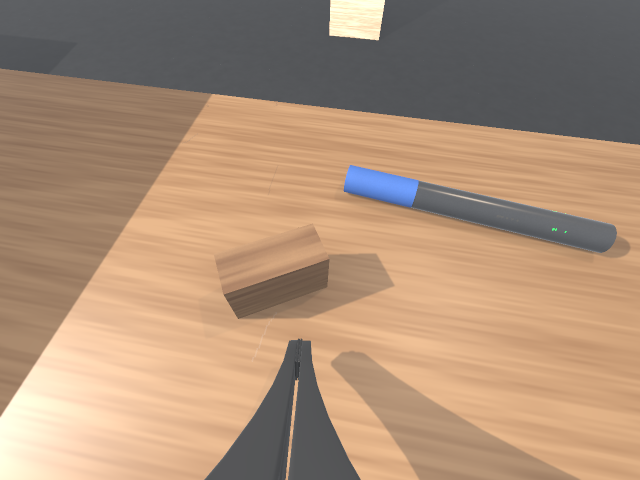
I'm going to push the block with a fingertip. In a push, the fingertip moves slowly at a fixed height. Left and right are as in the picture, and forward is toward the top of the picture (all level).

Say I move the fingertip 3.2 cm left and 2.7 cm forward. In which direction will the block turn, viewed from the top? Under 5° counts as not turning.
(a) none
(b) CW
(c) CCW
b

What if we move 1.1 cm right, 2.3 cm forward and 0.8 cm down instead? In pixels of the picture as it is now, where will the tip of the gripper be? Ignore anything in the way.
(326, 300)

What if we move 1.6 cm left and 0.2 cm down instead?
(261, 348)
